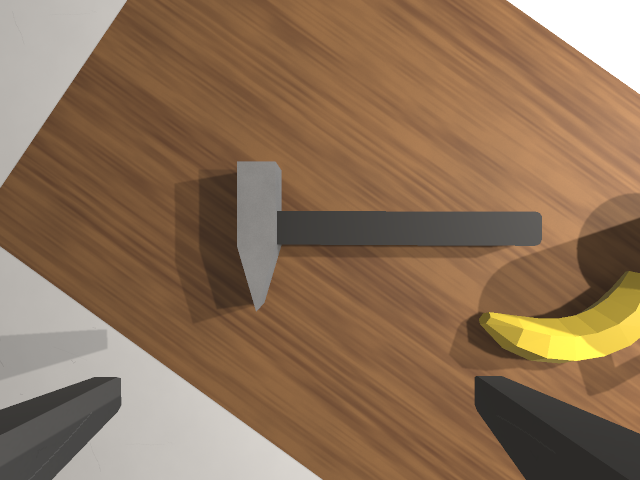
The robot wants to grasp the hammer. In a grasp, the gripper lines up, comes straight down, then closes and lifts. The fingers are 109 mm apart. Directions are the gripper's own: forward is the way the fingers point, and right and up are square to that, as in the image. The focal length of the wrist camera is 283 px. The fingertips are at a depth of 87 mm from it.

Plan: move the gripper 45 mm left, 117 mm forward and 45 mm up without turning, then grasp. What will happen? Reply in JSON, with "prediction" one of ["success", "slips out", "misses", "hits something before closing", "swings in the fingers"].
{"prediction": "success"}
